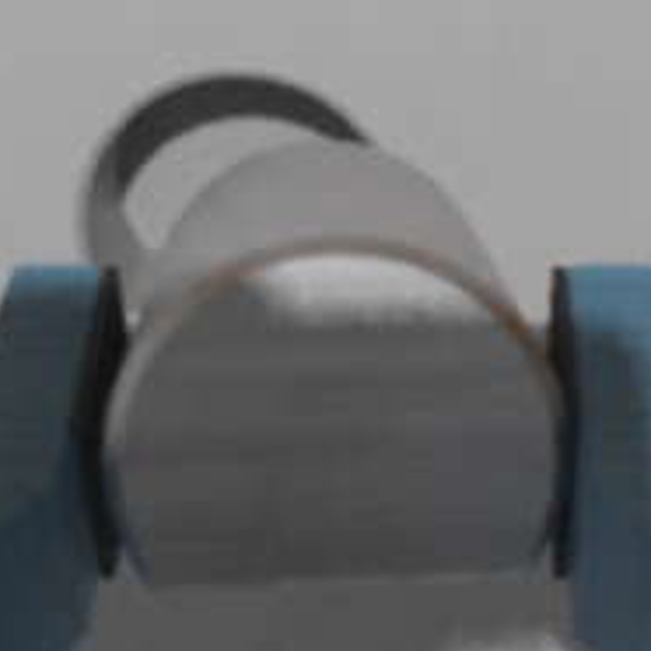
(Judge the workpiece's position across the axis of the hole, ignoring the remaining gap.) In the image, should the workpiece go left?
Yes

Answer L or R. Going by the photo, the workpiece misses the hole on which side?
R

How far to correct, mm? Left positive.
9.7 mm

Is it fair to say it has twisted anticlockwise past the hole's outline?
Yes

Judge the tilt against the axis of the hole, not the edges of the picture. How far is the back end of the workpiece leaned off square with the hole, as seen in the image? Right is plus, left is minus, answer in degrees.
2°

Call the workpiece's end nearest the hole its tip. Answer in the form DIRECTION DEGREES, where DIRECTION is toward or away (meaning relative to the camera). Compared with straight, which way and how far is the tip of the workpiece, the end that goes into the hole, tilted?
away 7
